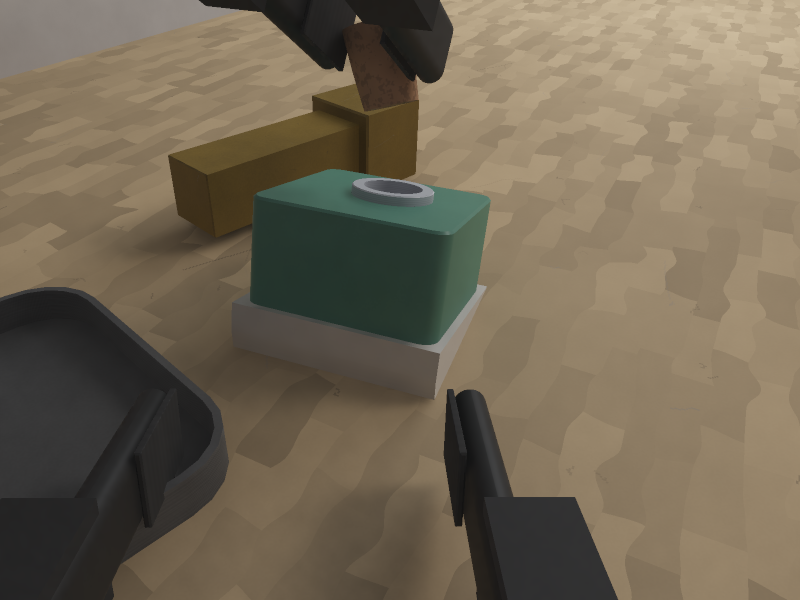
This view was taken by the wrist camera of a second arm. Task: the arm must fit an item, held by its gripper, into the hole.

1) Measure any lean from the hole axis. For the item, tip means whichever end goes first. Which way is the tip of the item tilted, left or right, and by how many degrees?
Right, 18 degrees
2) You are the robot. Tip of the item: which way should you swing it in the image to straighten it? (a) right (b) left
b
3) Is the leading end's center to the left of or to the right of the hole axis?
left
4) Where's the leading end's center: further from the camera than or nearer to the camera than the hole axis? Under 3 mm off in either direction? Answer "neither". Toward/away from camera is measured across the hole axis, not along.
nearer
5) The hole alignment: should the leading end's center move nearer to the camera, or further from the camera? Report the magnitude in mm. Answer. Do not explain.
further, 8.9 mm
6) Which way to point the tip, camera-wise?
Away from the camera.
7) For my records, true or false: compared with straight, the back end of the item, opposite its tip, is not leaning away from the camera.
False
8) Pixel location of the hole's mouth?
(393, 186)
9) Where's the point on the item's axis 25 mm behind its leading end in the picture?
(376, 29)
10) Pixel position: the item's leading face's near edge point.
(390, 104)
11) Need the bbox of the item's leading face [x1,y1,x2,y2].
[364, 99, 418, 111]
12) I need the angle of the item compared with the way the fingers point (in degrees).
70°
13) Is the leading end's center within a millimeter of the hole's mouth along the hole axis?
no
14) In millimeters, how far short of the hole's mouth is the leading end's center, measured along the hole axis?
29.6 mm
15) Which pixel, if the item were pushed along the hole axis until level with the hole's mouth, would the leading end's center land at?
(382, 190)
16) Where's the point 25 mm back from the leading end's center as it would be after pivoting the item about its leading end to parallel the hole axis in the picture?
(399, 27)
